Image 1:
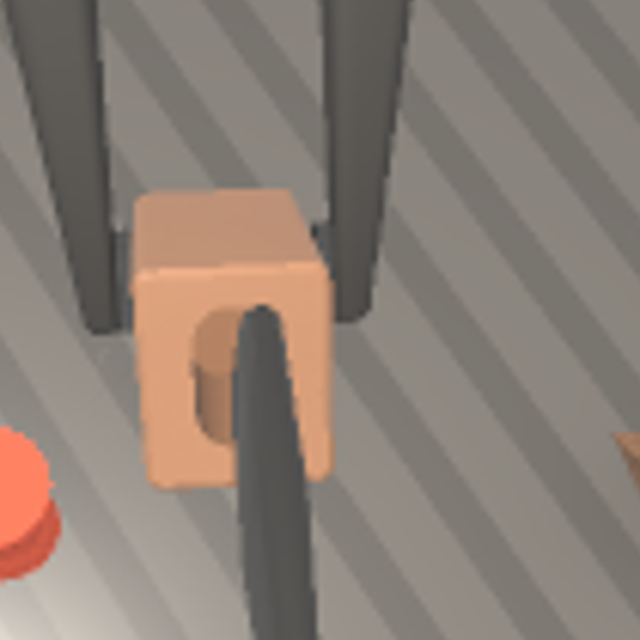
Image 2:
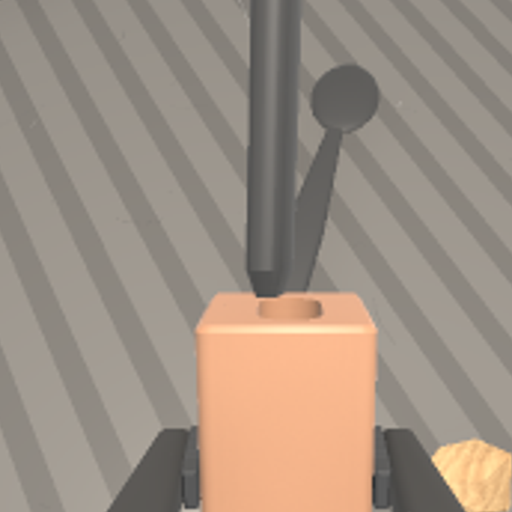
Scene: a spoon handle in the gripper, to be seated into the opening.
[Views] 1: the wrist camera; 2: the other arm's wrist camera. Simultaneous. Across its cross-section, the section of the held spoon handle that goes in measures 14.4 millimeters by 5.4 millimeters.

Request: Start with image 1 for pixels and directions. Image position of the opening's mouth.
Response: (231, 378)

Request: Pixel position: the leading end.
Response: (254, 348)

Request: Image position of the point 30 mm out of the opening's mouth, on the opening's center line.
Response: (245, 451)

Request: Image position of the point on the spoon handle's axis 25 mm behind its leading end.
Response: (262, 422)

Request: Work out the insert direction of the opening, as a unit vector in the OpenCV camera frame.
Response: [-0.09, -0.45, 0.89]

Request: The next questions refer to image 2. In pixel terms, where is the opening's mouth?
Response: (290, 308)

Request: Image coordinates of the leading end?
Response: (269, 295)

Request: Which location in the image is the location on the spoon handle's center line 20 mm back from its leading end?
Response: (273, 157)

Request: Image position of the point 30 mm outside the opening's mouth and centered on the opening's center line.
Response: (290, 106)

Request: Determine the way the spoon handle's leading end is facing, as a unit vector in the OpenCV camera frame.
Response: [-0.03, 0.98, 0.19]

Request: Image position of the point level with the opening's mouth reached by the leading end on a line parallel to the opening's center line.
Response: (269, 313)

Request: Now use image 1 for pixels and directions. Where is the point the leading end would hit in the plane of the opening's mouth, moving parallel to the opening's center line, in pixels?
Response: (253, 342)

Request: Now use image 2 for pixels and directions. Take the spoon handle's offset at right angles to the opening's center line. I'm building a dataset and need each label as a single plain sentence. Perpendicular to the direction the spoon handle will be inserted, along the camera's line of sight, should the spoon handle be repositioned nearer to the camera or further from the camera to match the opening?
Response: It should be repositioned further from the camera.

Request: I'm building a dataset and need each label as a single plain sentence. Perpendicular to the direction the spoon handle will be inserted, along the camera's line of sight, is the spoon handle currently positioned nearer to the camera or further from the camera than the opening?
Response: It is positioned nearer to the camera.

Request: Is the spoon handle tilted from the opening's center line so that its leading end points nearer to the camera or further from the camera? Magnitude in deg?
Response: 5° nearer

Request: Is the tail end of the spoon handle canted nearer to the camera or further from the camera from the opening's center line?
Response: Further

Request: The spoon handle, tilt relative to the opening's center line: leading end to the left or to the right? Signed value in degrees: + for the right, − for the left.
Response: -2

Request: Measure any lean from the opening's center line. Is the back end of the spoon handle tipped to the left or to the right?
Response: right

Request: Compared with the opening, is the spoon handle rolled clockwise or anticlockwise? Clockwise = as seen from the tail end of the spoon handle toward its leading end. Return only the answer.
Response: Clockwise

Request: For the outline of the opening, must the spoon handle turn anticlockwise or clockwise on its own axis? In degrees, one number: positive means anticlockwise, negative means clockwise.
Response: +10
